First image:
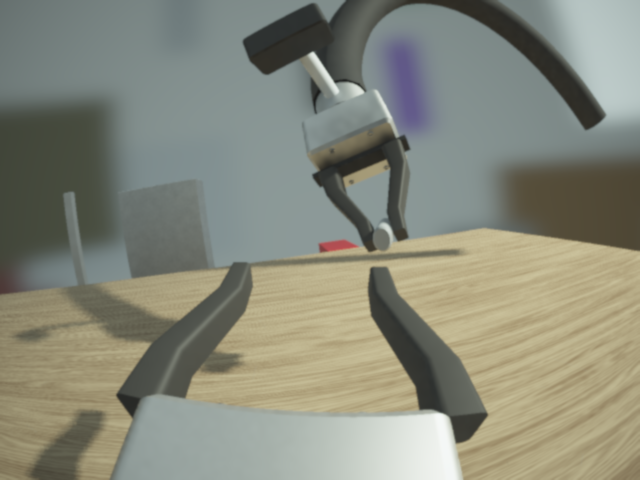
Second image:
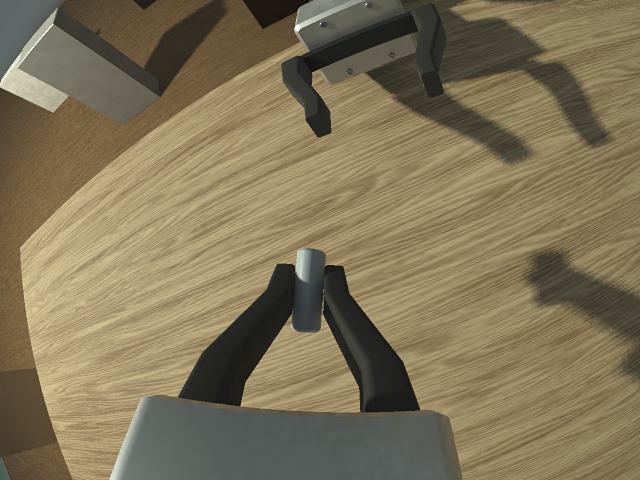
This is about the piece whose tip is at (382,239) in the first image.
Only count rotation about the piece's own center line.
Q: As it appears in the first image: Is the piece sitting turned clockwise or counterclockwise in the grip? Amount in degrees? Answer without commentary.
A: Clockwise, 15.6 degrees

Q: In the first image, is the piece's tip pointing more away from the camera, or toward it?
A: Toward
